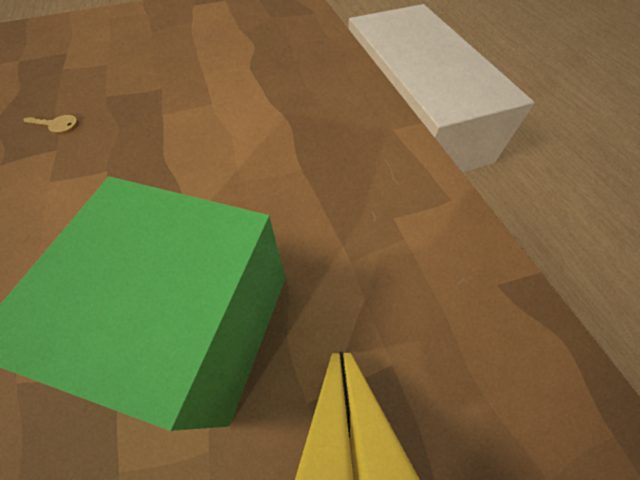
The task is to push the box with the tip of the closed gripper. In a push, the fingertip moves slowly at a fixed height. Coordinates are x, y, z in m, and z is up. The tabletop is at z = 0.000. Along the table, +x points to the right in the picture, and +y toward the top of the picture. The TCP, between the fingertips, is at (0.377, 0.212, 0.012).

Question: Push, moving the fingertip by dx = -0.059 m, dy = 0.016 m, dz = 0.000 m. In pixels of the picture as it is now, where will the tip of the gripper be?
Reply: (228, 329)

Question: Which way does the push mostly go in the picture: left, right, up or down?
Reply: left

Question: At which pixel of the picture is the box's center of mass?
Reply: (170, 304)

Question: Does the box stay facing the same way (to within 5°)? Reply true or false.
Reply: true
